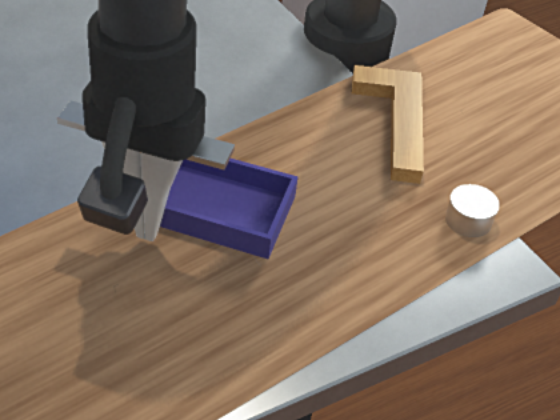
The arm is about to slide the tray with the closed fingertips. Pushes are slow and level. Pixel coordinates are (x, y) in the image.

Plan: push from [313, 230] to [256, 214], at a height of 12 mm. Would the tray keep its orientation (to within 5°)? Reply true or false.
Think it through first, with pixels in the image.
In the image, it goes mostly left.
The center of mass is at [210, 199].
The push's line passes through the center of mass.
Pushing left, through the center of mass, slides it with almost no turn.
Answer: true
